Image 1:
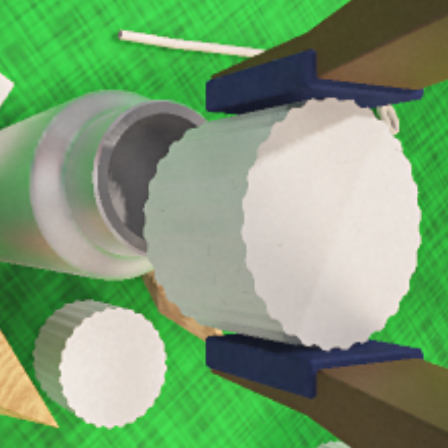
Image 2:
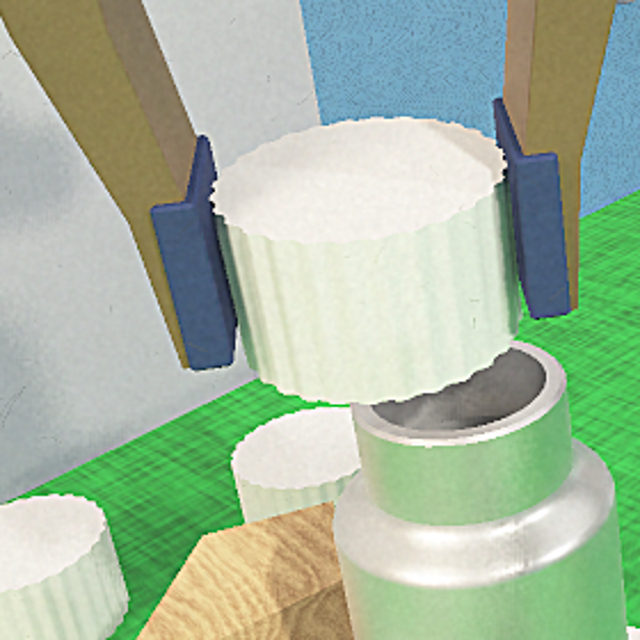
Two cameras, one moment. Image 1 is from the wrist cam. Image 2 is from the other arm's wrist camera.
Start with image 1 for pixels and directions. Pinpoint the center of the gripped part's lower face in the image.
(229, 224)

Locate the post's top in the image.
(166, 179)

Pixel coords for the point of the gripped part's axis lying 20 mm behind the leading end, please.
(315, 223)

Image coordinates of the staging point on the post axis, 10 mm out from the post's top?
(194, 175)

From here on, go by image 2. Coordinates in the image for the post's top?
(458, 384)

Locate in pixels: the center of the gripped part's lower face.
(384, 325)

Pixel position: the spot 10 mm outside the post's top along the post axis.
(450, 327)

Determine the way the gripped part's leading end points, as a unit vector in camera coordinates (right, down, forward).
[0.05, 0.85, 0.52]

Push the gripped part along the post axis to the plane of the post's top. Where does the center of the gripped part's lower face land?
(398, 410)

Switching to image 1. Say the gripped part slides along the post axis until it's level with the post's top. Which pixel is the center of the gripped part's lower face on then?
(187, 224)

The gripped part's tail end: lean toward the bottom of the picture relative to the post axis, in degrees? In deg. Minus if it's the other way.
0

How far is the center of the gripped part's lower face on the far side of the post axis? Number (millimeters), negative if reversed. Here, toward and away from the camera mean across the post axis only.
4.5

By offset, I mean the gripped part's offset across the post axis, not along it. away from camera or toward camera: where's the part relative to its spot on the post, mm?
away from camera, 4.5 mm

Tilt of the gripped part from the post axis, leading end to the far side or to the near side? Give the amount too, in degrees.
Near side, 5°

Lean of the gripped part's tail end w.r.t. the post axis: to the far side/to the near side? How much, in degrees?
Far side, 5°

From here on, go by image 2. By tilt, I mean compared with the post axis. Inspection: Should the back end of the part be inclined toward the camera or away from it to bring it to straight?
The back end should be inclined 5° away from the camera.

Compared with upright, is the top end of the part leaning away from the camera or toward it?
toward
